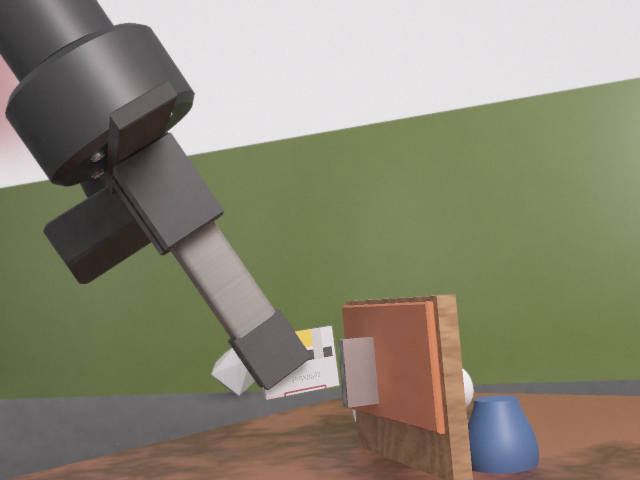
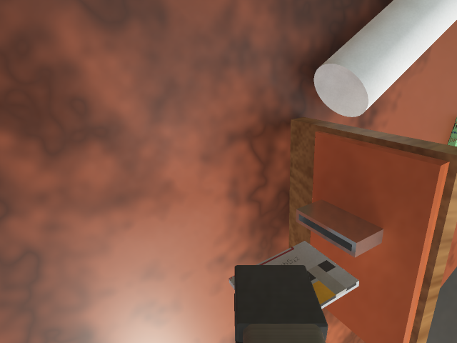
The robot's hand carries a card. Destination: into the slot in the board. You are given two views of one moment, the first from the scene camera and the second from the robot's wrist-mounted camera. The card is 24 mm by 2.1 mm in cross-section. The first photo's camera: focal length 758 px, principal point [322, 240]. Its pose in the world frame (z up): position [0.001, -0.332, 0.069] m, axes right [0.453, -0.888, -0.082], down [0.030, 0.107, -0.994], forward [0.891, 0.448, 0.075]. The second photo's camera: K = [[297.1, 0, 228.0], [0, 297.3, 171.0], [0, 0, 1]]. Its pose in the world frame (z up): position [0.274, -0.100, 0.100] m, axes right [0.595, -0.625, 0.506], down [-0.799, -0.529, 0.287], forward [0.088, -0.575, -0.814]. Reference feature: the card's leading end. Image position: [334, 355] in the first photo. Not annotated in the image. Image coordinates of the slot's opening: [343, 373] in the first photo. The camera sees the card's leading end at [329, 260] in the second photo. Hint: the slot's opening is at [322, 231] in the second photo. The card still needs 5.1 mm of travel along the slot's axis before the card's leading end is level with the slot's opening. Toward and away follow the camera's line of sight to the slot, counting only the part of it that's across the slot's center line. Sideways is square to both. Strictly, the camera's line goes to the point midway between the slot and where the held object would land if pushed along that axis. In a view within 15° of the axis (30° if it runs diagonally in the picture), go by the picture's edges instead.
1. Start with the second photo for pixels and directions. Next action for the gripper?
Swing the card's tail end 6° nearer to the camera, pivoting on its leading end. Shift the card 9.6 mm toward the top of the picture and 1.7 mm further from the camera. Then guide it straight in.
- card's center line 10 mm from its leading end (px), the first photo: [312, 359]
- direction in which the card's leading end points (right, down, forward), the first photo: [0.89, -0.09, 0.44]
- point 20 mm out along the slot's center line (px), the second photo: [278, 251]
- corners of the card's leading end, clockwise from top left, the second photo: [305, 240], [359, 280], [359, 285], [305, 245]
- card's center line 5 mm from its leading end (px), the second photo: [318, 267]
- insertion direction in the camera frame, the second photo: [0.86, -0.23, 0.45]
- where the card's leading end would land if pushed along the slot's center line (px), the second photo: [340, 255]
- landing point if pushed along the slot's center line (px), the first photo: [346, 354]
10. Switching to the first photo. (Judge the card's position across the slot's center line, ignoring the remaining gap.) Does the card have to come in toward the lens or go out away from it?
out
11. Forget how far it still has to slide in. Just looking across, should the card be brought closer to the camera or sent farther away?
farther away
